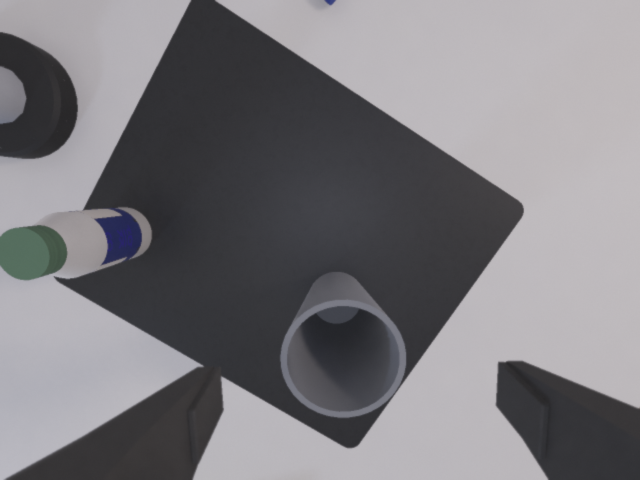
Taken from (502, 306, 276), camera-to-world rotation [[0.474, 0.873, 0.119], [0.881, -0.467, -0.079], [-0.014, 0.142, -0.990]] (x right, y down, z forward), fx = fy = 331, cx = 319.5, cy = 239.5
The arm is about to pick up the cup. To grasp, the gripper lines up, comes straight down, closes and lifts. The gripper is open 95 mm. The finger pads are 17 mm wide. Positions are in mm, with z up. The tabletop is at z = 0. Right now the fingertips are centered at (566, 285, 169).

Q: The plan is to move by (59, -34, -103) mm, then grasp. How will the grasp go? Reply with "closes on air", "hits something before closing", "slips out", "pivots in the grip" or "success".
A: slips out
